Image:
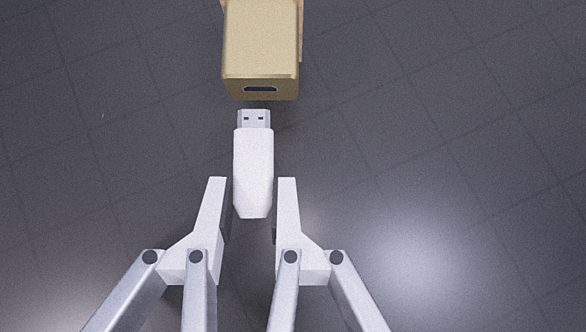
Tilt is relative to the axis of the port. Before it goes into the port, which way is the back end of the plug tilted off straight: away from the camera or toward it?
The back end is tilted 2° away from the camera.
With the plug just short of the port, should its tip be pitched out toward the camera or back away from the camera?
Back away from the camera
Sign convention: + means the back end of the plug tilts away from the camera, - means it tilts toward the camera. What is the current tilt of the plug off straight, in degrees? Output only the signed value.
+2
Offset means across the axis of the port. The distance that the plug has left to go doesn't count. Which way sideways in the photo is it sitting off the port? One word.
left
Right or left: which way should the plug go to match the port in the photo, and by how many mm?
Right, 2.4 mm
